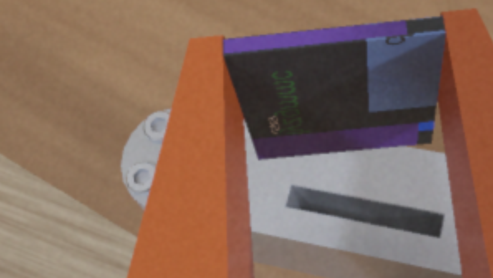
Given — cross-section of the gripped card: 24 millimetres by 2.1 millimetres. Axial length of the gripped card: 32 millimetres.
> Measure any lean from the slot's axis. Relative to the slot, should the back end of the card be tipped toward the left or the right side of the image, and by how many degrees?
Toward the left side, 2.3 degrees

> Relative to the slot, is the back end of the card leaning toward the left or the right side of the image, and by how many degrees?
Toward the right side, 2.3 degrees

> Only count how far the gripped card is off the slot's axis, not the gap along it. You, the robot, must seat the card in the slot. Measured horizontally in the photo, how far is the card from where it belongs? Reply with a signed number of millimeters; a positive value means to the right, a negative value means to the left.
-1.0 mm

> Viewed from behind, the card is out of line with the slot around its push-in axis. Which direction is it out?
Counterclockwise

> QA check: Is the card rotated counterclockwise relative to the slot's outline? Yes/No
Yes

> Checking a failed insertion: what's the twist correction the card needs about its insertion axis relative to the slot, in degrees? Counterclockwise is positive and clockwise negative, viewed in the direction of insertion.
-18.0°
